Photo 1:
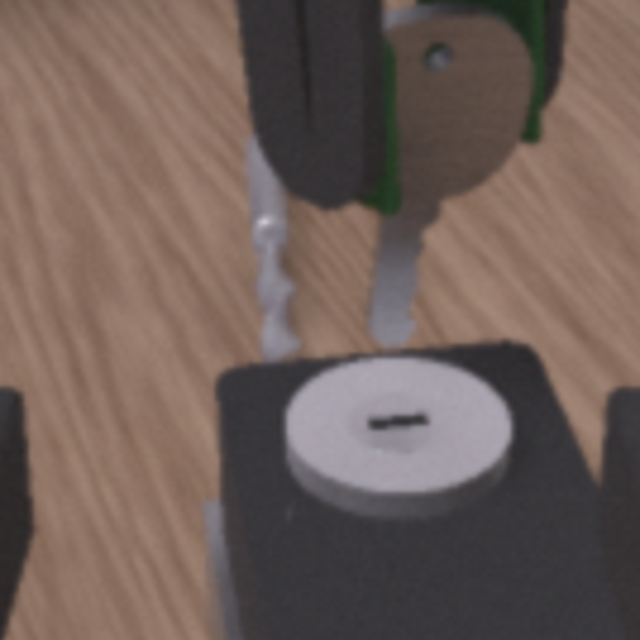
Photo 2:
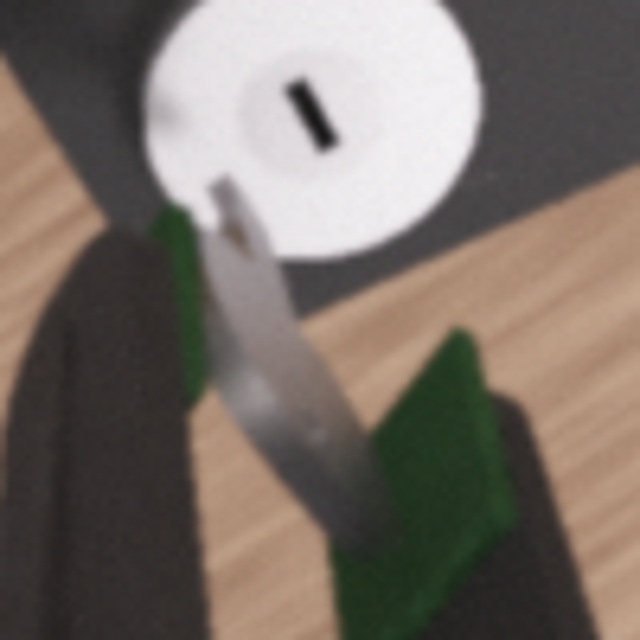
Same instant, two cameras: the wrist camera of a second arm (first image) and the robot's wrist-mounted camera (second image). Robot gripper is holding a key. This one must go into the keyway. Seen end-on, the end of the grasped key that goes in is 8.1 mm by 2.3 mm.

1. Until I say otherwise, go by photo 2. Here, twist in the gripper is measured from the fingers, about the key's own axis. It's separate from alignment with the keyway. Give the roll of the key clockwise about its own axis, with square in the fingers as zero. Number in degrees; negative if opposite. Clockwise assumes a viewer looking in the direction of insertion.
26
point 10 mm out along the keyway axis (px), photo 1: (400, 362)
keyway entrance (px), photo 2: (312, 115)
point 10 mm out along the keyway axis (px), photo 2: (325, 169)

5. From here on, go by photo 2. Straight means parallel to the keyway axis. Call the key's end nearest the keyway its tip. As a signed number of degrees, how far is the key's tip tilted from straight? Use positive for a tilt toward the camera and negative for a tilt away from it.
-5°

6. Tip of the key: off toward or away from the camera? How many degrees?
Away, 5°
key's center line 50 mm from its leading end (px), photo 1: (438, 16)

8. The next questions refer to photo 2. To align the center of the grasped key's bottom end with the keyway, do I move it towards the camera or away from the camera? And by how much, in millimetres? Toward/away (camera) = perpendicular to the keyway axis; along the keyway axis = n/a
towards, 2 mm

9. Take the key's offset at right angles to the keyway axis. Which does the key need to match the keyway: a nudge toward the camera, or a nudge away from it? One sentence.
It needs a nudge toward the camera.
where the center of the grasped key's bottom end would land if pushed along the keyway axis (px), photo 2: (222, 151)
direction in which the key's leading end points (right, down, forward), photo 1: [-0.08, 0.73, 0.68]
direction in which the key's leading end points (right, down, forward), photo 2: [-0.15, -0.48, 0.86]
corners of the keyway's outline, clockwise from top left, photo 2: (280, 86), (305, 74), (344, 144), (319, 156)

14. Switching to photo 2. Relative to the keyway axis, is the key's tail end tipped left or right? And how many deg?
right, 3°
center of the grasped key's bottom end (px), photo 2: (228, 190)
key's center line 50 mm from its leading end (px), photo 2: (310, 479)
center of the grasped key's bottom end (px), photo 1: (391, 341)
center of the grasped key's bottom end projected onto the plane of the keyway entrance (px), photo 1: (390, 383)
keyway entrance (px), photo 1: (398, 422)
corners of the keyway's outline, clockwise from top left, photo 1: (366, 419), (426, 413), (429, 424), (370, 430)

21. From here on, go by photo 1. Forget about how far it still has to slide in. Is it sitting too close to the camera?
No

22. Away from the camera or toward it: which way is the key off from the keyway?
away
